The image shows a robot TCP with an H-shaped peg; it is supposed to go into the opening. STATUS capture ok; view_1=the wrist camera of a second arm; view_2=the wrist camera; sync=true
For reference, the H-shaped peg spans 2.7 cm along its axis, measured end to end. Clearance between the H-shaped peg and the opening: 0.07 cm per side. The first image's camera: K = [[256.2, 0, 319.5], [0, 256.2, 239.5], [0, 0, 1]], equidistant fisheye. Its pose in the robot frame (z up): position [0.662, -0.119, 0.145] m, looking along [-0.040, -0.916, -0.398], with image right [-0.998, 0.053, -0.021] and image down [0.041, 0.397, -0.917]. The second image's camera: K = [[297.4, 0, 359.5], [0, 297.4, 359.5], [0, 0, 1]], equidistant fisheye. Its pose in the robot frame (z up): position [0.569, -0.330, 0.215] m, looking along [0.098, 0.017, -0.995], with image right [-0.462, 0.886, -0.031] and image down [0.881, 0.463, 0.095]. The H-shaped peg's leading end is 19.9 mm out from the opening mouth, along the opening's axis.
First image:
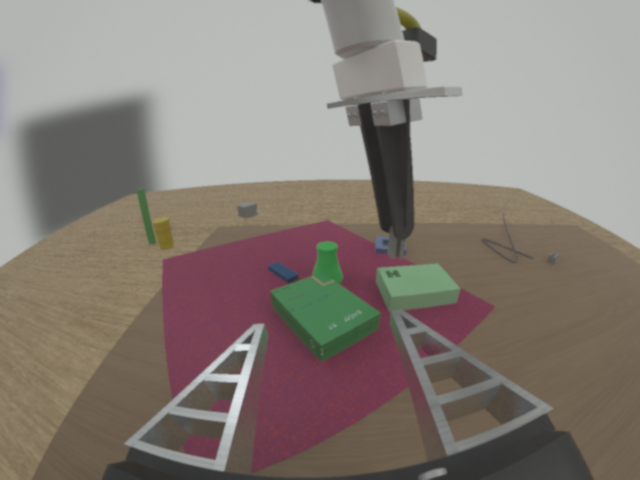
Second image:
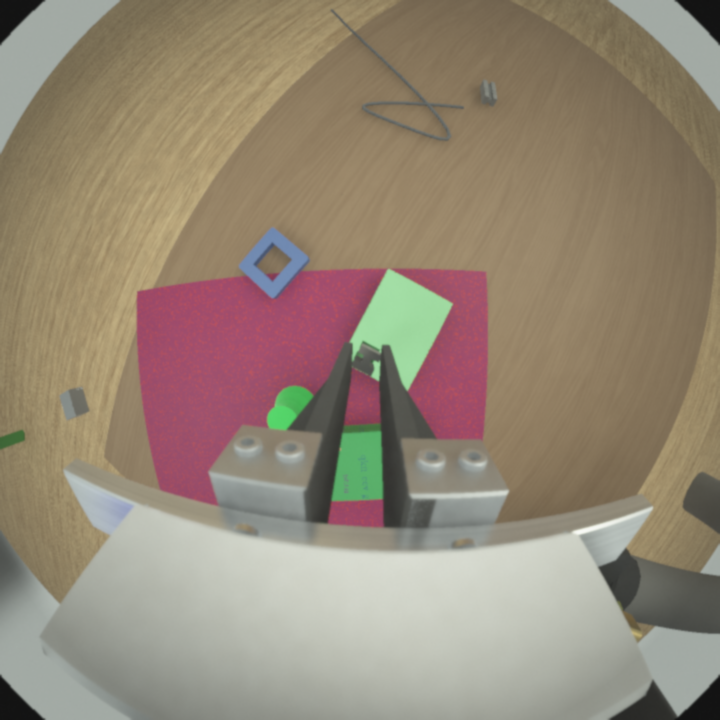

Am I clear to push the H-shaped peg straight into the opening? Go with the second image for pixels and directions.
Yes. It's lined up and straight, so slide it straight in.
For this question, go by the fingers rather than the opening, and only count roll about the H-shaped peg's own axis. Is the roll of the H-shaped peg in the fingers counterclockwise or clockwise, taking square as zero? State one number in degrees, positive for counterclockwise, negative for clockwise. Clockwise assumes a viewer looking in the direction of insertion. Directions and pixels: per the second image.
-24
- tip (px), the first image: x=395, y=255
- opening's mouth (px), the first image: x=392, y=273
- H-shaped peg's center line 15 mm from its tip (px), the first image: x=396, y=241
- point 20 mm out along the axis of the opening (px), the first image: x=395, y=255
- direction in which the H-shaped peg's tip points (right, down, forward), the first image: [0.02, 0.92, 0.40]
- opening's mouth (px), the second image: x=367, y=353
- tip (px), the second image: x=366, y=356
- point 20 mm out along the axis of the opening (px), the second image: x=366, y=356
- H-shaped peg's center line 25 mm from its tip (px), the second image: x=366, y=360
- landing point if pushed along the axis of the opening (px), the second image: x=366, y=354
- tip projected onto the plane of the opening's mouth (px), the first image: x=392, y=273
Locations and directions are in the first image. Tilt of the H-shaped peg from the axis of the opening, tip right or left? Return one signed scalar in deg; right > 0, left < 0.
0
